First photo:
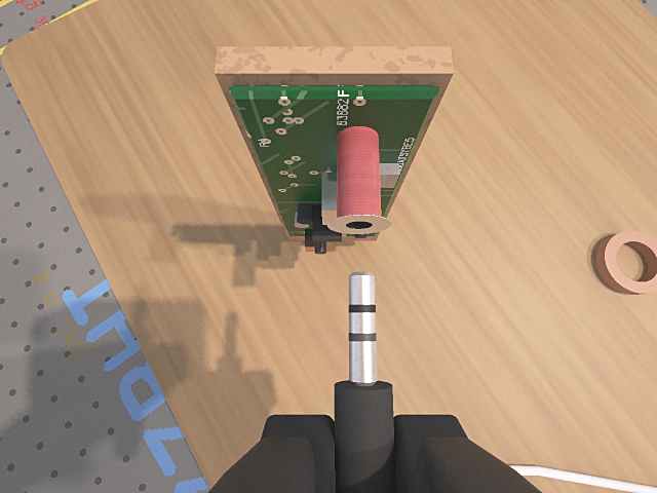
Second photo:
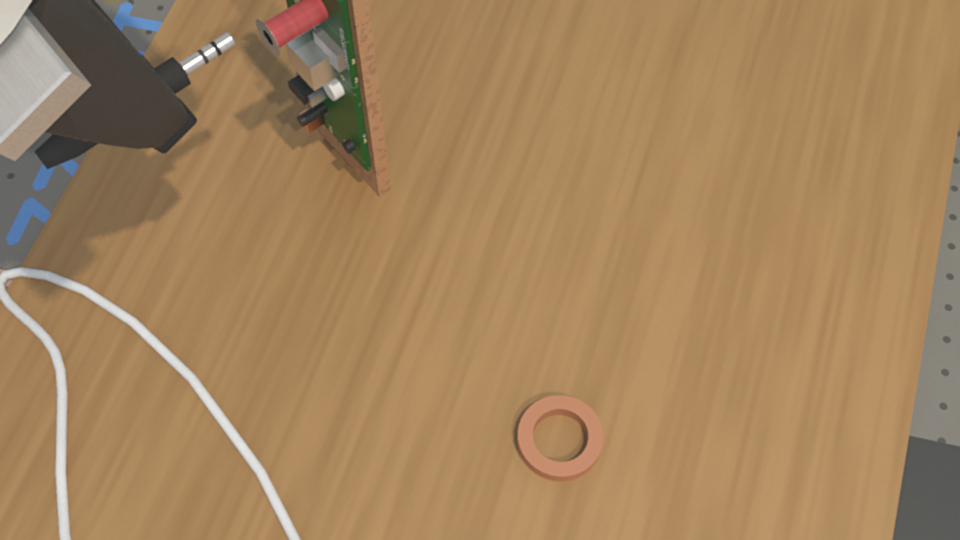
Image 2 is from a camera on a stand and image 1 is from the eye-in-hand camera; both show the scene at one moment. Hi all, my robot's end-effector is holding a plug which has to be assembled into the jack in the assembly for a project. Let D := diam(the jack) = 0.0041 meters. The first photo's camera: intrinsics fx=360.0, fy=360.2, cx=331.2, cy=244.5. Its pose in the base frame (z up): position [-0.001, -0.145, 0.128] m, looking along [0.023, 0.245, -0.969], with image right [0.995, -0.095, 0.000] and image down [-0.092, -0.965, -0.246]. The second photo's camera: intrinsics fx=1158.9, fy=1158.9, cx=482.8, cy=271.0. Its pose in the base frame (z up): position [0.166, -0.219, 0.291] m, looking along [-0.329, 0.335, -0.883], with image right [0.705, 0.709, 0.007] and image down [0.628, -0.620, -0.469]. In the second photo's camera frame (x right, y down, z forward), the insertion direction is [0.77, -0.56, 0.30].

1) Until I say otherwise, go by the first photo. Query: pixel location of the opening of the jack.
(359, 225)
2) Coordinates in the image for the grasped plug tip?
(361, 272)
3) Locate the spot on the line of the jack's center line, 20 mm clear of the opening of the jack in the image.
(361, 360)
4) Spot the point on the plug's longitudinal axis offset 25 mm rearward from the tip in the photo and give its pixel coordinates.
(364, 482)
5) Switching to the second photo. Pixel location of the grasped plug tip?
(232, 37)
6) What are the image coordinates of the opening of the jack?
(268, 37)
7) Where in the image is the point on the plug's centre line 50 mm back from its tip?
(43, 158)
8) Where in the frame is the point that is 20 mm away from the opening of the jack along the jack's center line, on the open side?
(196, 80)
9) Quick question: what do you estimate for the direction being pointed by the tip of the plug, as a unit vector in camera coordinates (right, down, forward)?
[0.77, -0.58, 0.26]
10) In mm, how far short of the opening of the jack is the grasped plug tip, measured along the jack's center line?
8.5 mm
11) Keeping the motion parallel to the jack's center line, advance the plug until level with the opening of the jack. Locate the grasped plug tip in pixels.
(263, 19)
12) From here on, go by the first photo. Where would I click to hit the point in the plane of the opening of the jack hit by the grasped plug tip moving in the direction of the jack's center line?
(360, 211)
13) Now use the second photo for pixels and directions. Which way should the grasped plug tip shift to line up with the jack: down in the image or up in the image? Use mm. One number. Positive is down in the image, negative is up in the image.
4.0
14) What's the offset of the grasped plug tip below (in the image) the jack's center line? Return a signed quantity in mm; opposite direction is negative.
-4.0
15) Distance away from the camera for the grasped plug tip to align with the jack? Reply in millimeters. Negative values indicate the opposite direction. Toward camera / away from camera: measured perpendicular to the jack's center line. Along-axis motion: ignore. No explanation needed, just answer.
4.6
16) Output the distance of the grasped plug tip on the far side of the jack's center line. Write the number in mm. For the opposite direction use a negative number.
-4.6
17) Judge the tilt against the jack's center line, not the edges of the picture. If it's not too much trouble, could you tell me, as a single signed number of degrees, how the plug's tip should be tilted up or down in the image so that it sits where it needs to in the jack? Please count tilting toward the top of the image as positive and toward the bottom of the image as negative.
-2°
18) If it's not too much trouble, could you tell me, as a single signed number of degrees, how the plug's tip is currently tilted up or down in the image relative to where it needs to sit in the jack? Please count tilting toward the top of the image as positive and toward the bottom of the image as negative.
+2°
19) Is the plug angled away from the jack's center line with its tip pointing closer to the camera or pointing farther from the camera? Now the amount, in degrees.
Closer, 2 degrees
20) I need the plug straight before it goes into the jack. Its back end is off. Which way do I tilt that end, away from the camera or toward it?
Toward the camera.
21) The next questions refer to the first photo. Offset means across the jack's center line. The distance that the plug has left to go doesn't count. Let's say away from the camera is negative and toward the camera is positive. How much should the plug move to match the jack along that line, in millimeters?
-6.1 mm
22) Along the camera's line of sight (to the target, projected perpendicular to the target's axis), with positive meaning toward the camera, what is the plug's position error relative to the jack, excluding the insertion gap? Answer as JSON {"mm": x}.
{"mm": 6.1}
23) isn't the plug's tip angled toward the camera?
yes
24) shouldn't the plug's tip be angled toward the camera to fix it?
no
